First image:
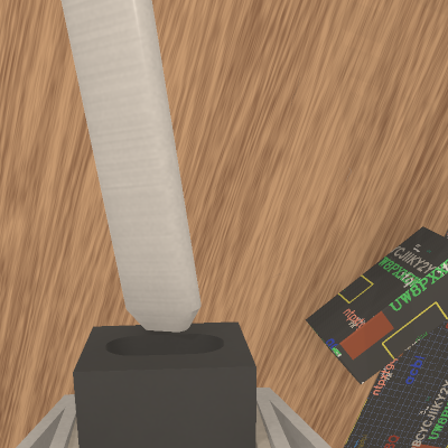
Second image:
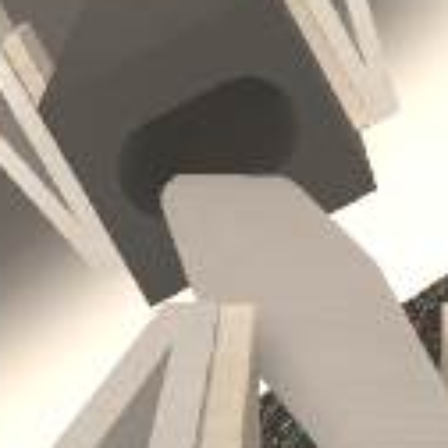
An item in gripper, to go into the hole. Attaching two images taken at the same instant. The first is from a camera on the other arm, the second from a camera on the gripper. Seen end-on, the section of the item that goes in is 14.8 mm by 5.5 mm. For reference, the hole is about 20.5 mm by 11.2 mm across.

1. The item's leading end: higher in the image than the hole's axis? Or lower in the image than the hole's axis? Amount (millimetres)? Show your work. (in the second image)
Leading end at (229, 196), hole at (208, 148)
Gap along the axis ≈ 1.4 mm
Pushed straight in, it lands at (229, 193)
Its miss has a component of 44.6 px down in the image
Scale that way ≈ 9.08 px/mm
Offset = 44.6 / 9.08 = 4.9 mm
So: lower, 4.9 mm
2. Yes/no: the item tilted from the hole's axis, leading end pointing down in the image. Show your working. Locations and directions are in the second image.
Leading end at (229, 196)
50 mm back along its center line: (277, 266)
If it were straight, that would be at (230, 356)
The difference has a component of 86.8 px up in the image
At about 11.86 px/mm, that's 86.8 / 11.86 = 7.3 mm
Its rear end leans asin(7.3 / 50) = 8° that way, so its leading end points down in the image
So: yes
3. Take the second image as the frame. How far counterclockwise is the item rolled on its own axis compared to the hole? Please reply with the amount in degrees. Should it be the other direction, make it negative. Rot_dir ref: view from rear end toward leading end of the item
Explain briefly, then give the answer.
Across its leading end, its midline runs from (188, 195) to (270, 197)
Matched to the hole, that would run from (193, 216) to (265, 176)
So it's rolled about 31° clockwise
So: -31
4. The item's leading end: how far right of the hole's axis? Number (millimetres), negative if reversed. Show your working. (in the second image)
Leading end at (229, 196), hole at (208, 148)
Gap along the axis ≈ 1.4 mm
Pushed straight in, it lands at (229, 193)
Its miss has a component of 20.7 px right
Scale that way ≈ 9.38 px/mm
Offset = 20.7 / 9.38 = 2.2 mm
So: 2.2
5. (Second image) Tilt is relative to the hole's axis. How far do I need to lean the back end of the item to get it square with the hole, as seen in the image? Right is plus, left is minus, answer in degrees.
-4°
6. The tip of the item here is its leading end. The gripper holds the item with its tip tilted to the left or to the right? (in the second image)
The tip is tilted to the left.
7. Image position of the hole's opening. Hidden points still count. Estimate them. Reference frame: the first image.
(164, 344)
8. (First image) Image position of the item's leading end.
(166, 327)
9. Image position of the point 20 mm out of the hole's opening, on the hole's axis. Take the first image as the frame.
(160, 226)
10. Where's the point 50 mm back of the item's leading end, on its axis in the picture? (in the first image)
(109, 21)
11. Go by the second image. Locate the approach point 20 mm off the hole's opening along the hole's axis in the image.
(206, 197)
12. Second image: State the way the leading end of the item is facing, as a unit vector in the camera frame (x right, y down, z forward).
[-0.13, -0.06, 0.99]
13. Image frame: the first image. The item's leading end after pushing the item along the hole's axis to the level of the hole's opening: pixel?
(166, 335)
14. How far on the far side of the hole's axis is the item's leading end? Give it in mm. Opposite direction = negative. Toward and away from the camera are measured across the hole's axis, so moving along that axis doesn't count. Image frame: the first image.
5.4
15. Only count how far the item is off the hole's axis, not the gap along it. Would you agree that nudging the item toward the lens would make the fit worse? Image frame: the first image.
No
